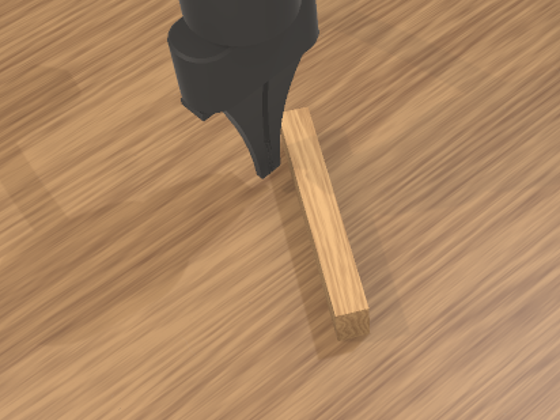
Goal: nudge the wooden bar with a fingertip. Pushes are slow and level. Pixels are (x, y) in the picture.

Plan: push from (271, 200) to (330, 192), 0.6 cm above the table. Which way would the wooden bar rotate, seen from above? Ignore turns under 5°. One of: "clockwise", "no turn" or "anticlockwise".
clockwise
